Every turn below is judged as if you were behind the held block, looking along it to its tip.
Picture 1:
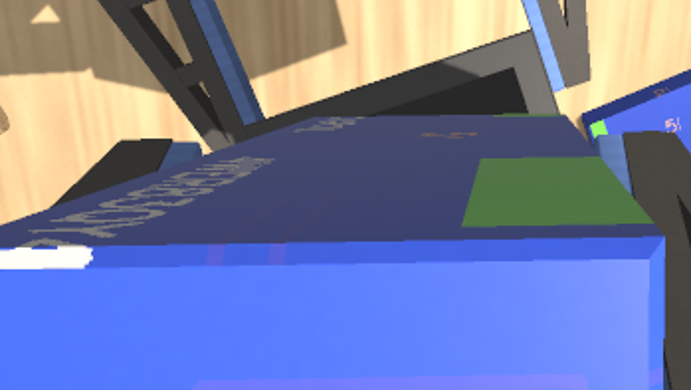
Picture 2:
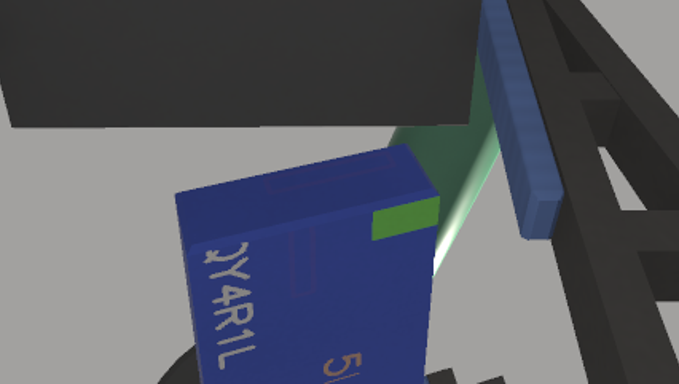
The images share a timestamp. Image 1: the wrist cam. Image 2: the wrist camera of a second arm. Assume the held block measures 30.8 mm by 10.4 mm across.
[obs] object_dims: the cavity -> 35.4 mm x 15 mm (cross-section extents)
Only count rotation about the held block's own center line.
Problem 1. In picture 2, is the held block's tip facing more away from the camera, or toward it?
Toward
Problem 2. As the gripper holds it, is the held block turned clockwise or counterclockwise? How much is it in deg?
0.0 degrees
